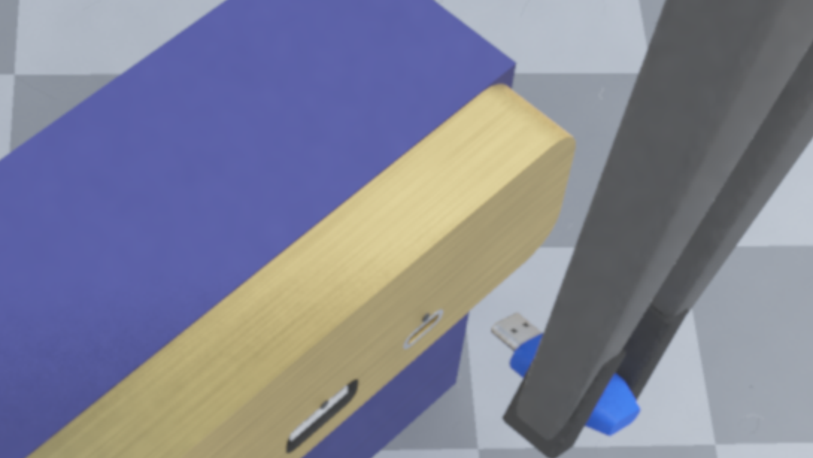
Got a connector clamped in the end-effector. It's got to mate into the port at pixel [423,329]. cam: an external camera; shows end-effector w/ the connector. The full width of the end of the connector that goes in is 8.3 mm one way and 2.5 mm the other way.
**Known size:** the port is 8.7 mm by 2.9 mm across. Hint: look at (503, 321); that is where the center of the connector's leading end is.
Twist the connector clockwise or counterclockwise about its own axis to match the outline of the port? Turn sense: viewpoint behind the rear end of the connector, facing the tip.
counterclockwise

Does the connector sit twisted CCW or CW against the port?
It sits twisted 25° CW.

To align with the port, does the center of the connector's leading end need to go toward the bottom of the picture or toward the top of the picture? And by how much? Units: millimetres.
down, 10.5 mm

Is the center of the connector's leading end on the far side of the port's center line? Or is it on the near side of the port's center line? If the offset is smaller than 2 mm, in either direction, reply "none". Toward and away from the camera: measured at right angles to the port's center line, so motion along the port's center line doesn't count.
near side

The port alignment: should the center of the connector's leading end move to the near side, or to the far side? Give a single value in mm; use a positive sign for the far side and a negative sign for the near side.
8.2

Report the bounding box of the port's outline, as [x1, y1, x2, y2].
[407, 313, 438, 344]

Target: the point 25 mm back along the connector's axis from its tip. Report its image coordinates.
(608, 408)

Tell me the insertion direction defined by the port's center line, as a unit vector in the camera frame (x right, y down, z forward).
[-0.72, -0.59, 0.37]

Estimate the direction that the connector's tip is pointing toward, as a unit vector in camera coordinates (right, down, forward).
[-0.70, -0.58, 0.40]

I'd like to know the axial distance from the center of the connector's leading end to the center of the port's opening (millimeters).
13.5 mm

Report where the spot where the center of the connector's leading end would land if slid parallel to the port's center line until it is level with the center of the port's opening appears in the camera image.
(448, 276)

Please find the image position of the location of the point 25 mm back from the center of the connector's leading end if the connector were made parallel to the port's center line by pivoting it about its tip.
(609, 409)

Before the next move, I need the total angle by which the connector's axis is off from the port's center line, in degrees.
2 degrees
